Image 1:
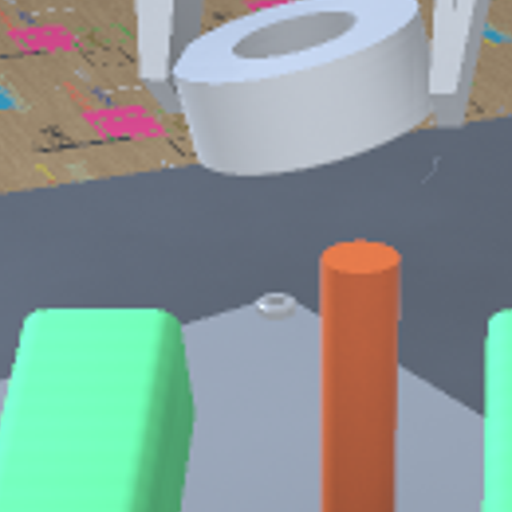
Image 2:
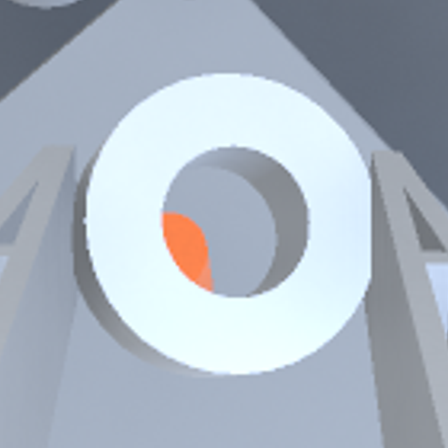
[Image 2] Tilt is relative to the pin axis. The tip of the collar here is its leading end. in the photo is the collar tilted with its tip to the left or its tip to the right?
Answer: left
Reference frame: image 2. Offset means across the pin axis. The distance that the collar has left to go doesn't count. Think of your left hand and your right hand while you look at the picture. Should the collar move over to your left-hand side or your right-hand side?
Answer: It should move over to the left-hand side.
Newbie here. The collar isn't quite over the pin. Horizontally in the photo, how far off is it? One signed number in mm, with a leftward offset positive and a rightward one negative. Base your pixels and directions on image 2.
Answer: -5.6 mm
